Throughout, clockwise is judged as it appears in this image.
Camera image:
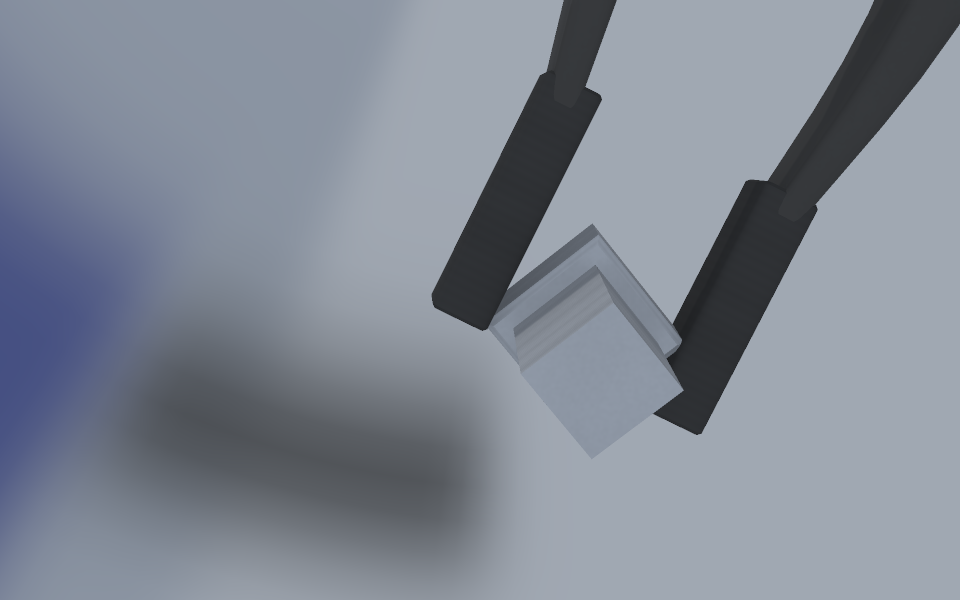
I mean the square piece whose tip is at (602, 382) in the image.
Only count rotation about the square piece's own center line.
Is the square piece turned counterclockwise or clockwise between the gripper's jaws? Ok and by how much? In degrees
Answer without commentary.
clockwise, 24.7°
